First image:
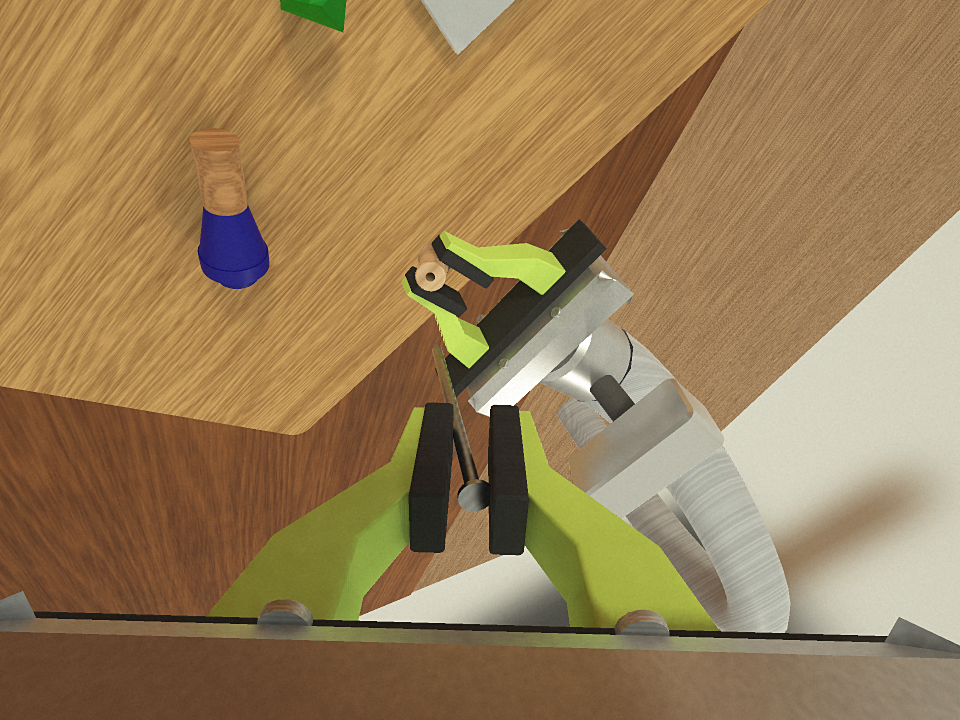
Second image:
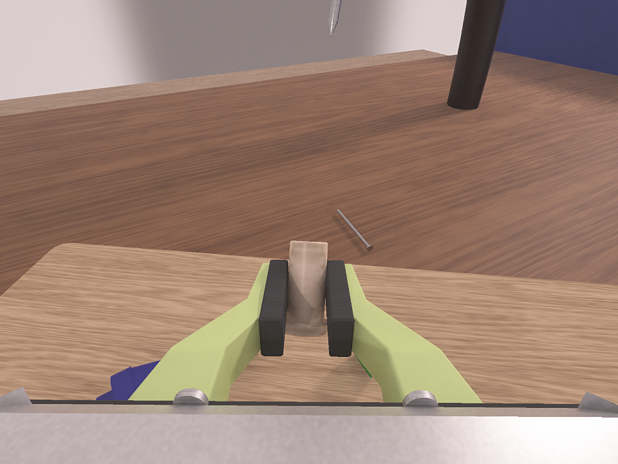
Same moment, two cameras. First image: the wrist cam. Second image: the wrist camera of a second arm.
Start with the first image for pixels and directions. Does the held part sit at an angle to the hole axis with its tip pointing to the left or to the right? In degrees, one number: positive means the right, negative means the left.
-10
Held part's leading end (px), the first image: (435, 344)
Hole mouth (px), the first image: (430, 276)
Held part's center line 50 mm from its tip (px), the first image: (461, 444)
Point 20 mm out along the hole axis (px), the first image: (425, 293)
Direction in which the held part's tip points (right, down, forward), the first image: [-0.18, -0.42, 0.89]
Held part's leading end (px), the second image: (330, 36)
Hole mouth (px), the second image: (309, 241)
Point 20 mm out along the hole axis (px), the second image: (312, 176)
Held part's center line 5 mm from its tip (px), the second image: (333, 18)
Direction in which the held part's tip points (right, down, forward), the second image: [-0.17, 0.98, 0.11]
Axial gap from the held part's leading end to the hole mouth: 6.1 cm
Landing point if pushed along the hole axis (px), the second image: (320, 242)
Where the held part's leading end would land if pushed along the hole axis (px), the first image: (448, 280)

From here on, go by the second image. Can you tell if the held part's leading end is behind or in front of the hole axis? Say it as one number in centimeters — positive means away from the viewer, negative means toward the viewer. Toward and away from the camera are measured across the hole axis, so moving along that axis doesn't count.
-0.6

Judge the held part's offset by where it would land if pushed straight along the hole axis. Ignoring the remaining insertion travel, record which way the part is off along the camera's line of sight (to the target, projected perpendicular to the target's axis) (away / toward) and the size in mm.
Toward, 6 mm
